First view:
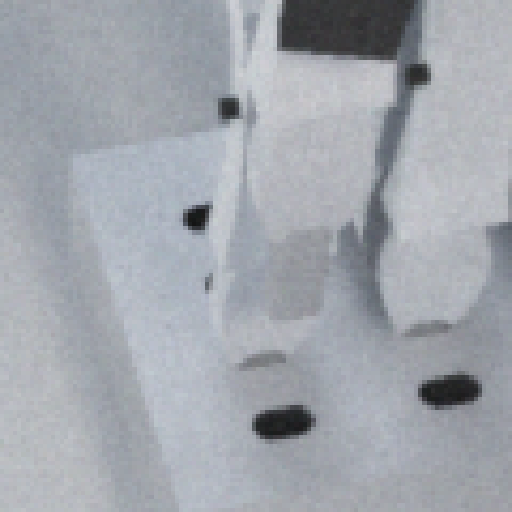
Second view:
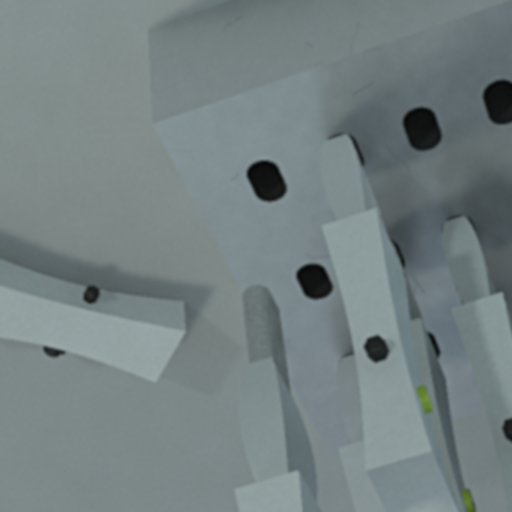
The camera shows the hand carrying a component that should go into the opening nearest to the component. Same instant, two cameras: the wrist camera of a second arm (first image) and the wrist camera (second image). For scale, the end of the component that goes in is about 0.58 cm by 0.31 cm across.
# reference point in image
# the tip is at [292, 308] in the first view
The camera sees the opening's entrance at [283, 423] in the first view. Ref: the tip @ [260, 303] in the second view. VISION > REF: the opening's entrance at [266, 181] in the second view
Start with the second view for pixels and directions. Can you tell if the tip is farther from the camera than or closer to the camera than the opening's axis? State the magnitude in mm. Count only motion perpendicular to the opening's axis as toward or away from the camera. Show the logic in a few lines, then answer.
The second view: tip at [260, 303], opening at [266, 181]
The first view: tip at [292, 308], opening at [283, 423]
Let g be the gap along the axis, d the offset away from the second view's camera, and s the offset to the right in the second view
s ≈ -2.5 mm
In the second view it looks 12.6 mm out along the axis: 0.64 g + 0.77 d + 0.01 s = 12.6
In the first view it looks -0.5 mm across the axis (right is positive): 0.99 d - 0.12 s = -0.5
Solving: g = 20.7 mm, d = -0.8 mm
Answer: Closer, 0.8 mm
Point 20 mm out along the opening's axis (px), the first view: [299, 292]
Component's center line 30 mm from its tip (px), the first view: [321, 67]
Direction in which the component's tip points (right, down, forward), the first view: [0.01, 0.47, 0.88]
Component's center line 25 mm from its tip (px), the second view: [284, 491]
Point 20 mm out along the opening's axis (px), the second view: [284, 300]
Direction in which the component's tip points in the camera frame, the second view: [-0.11, -0.69, 0.72]
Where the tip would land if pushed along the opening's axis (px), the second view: [245, 178]
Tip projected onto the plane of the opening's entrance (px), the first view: [276, 442]
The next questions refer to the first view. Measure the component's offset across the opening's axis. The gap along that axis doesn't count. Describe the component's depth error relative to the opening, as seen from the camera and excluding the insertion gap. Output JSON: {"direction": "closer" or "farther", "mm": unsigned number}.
{"direction": "closer", "mm": 2.6}
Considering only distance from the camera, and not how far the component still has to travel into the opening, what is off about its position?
It is too close to the camera
